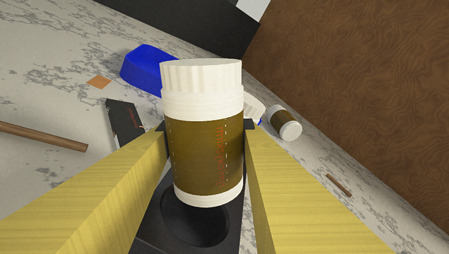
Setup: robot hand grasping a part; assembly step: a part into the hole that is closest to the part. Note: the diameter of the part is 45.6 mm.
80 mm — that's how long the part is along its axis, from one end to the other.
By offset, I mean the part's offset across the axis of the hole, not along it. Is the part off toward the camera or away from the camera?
away from the camera

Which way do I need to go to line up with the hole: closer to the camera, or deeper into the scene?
Closer to the camera.

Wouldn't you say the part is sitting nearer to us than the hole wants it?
No

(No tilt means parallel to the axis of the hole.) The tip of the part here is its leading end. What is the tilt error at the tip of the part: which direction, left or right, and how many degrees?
Right, 30°

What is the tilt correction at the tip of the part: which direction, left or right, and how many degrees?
Left, 30°
